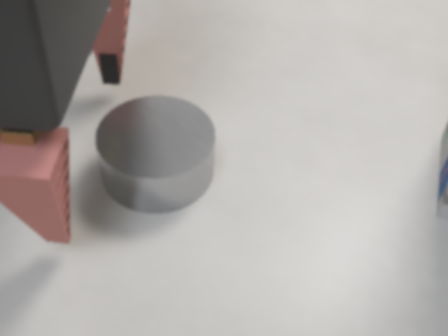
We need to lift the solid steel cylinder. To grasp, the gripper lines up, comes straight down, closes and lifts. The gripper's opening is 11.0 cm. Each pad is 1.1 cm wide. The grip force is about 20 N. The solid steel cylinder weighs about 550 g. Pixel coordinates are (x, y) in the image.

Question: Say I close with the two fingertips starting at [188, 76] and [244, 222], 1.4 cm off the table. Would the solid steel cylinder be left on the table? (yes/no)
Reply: yes
